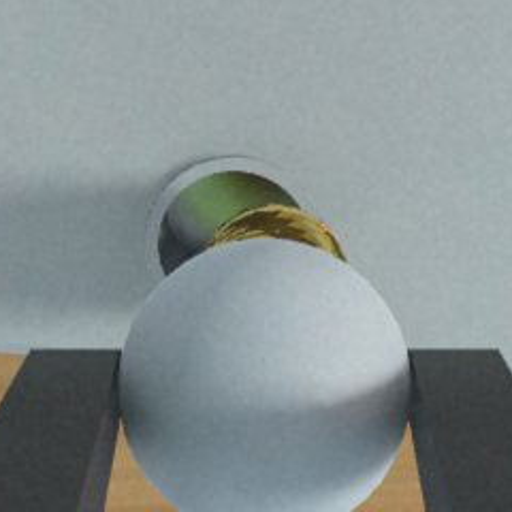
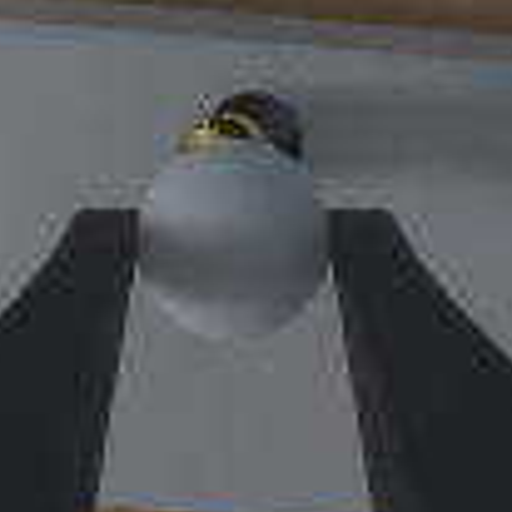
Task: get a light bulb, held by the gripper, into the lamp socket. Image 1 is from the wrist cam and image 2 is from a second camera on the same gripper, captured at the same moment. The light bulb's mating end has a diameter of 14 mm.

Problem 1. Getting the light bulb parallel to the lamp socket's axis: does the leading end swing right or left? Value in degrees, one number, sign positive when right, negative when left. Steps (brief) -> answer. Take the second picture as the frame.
Leading end at [226, 157]
30 mm back along its center line: [234, 243]
If it were straight, that would be at [227, 240]
The difference has a component of 6.8 px right
At about 8.65 px/mm, that's 6.8 / 8.65 = 0.8 mm
Its back end leans asin(0.8 / 30) = 2° that way, so its leading end points left
Answer: 2

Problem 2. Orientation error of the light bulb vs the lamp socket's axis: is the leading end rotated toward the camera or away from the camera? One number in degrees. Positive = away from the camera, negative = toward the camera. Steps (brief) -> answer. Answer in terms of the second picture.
Leading end at [226, 157]
30 mm back along its center line: [234, 243]
If it were straight, that would be at [227, 240]
The difference has a component of 2.6 px away from the camera
At about 8.2 px/mm, that's 2.6 / 8.2 = 0.3 mm
Its back end leans asin(0.3 / 30) = 1° that way, so its leading end points toward the camera
Answer: -1

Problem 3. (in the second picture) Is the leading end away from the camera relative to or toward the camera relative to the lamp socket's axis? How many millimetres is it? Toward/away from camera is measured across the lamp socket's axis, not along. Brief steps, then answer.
The second picture: leading end at [226, 157], lamp socket at [253, 140]
The first picture: leading end at [275, 273], lamp socket at [234, 245]
Let g be the gap along the axis, d the offset away from the second picture's camera, and s the offset to the right in the second picture
s ≈ -4.0 mm
In the second picture it looks 2.0 mm out along the axis: 0.3 g + 0.95 d + 0.04 s = 2.0
In the first picture it looks 2.3 mm out along the axis: 0.3 g - 0.95 d + 0.12 s = 2.3
Solving: g = 8.2 mm, d = -0.3 mm
Answer: Toward, 0.3 mm

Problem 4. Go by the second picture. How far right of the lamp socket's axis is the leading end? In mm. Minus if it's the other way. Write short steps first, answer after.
Leading end at [226, 157], lamp socket at [253, 140]
Gap along the axis ≈ 8.3 mm
Pushed straight in, it lands at [226, 139]
Its miss has a component of 27.5 px left
Scale that way ≈ 6.8 px/mm
Offset = 27.5 / 6.8 = 4.0 mm
Answer: -4.0
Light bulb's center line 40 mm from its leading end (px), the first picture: [259, 444]
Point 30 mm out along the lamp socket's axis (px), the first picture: [225, 354]
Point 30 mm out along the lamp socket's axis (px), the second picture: [260, 215]
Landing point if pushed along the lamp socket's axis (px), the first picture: [275, 246]
